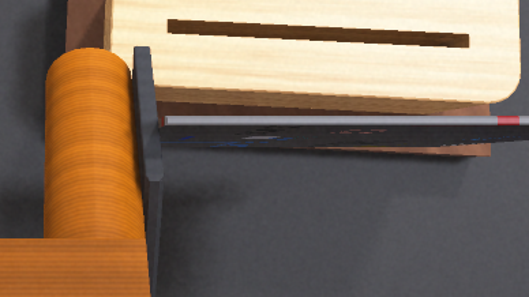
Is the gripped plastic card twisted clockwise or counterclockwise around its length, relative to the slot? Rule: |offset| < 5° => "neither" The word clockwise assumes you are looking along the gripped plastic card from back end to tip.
neither
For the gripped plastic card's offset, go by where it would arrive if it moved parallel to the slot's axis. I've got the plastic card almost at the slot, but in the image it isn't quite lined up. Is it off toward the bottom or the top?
bottom
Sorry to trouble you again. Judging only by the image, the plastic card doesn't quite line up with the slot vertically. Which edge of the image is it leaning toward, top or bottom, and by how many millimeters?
Bottom, 20.5 mm
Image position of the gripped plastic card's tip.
[275, 144]
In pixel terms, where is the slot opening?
[318, 33]
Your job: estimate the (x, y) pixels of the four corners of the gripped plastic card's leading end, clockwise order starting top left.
[126, 142], [425, 142], [425, 147], [126, 147]
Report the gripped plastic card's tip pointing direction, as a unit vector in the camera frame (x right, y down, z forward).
[0.00, 0.19, 0.98]
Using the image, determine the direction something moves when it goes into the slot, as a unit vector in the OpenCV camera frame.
[0.00, 0.19, 0.98]
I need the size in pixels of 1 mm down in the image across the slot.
5.4
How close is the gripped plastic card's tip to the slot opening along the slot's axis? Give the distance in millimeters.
Can't tell exactly from nearly end-on: roughly 7 to 29 mm. A side view would settle it.
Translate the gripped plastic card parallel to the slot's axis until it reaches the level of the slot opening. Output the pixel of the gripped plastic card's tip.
[264, 146]
